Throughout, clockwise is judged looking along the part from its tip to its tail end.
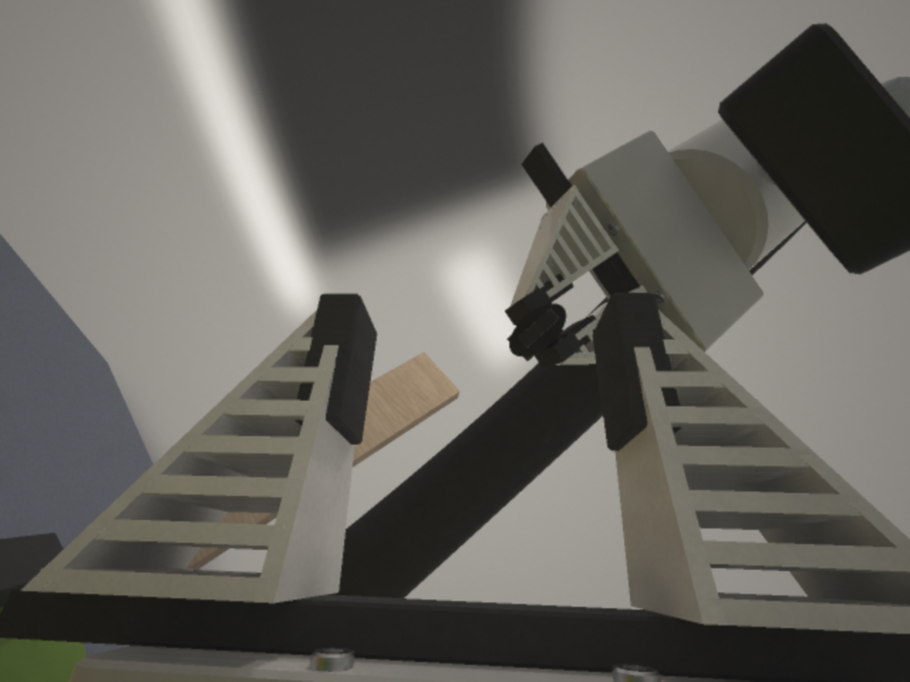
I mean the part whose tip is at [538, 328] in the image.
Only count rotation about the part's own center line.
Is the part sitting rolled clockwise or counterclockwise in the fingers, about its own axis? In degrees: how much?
Counterclockwise, 9°
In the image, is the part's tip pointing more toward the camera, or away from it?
Toward
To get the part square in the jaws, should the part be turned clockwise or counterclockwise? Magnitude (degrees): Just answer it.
Clockwise, 9°
